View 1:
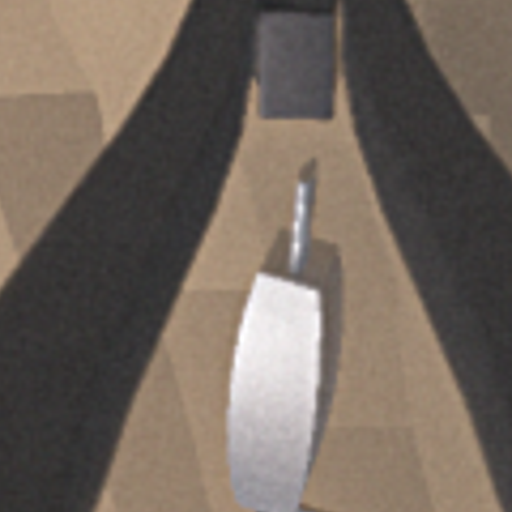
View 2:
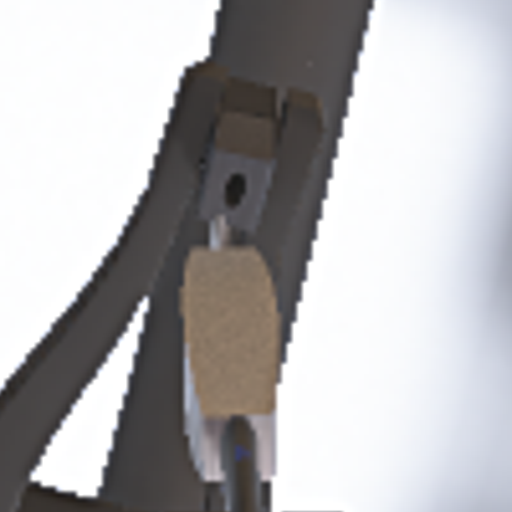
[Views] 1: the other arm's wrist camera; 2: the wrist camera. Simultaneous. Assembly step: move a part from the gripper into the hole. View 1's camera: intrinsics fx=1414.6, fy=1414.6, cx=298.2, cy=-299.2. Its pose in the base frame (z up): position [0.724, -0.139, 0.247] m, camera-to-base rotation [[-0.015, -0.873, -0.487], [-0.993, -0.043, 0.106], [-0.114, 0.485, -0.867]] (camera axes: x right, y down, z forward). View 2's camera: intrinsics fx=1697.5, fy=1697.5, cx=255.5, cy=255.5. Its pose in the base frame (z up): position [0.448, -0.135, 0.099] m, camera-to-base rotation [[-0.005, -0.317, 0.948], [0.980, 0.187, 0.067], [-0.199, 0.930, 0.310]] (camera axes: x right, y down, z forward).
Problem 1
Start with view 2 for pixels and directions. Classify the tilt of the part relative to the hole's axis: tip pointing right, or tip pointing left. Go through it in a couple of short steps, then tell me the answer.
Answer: Tip at [219, 230]
30 mm back along its center line: [232, 377]
If it were straight, that would be at [206, 368]
The difference has a component of 26.7 px right
At about 11.03 px/mm, that's 26.7 / 11.03 = 2.4 mm
Its back end leans asin(2.4 / 30) = 5° that way, so its tip points left
=> left
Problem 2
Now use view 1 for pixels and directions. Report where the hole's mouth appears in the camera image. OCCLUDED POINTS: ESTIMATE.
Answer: [298, 90]
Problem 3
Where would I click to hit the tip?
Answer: [308, 170]
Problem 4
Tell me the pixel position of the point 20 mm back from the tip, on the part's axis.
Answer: [291, 331]
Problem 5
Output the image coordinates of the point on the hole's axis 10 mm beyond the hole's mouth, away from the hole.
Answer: [298, 176]
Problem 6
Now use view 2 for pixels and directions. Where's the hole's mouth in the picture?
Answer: [234, 190]
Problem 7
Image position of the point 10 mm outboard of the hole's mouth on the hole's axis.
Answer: [231, 228]
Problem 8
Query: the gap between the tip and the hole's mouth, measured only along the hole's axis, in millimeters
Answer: 8.0
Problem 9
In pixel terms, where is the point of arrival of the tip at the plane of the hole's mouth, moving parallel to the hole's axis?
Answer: [222, 200]
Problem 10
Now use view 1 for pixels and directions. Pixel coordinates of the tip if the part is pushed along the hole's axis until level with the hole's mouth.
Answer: [308, 101]
